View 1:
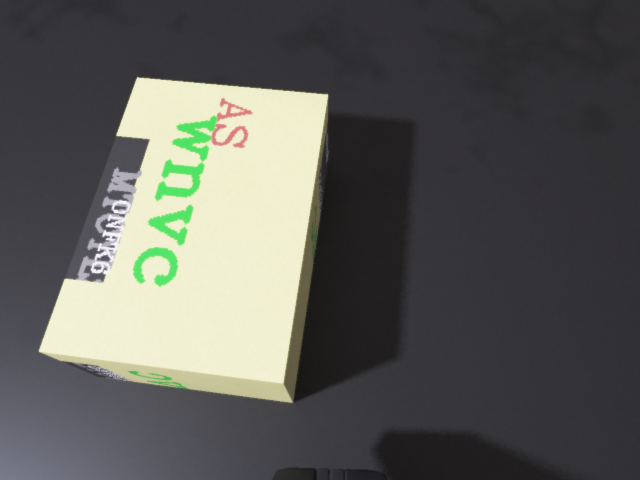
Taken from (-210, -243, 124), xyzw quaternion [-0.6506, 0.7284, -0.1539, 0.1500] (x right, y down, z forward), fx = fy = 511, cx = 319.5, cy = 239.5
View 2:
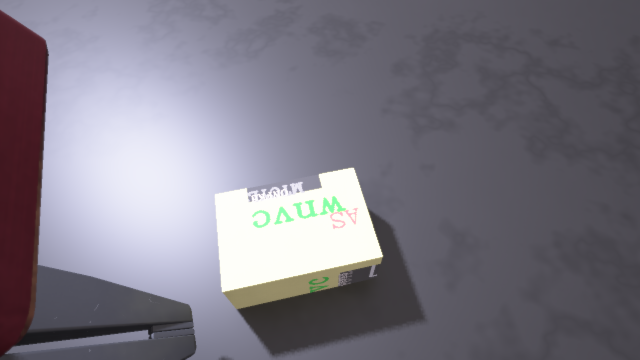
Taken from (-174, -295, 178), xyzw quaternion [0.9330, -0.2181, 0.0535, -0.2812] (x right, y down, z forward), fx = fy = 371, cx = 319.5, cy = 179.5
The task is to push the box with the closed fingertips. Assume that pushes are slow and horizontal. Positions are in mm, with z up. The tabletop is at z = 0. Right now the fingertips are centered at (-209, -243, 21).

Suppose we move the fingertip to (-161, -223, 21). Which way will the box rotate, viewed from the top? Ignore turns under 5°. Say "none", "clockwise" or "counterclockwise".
none

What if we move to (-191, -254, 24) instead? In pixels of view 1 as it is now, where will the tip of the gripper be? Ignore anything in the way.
(373, 362)
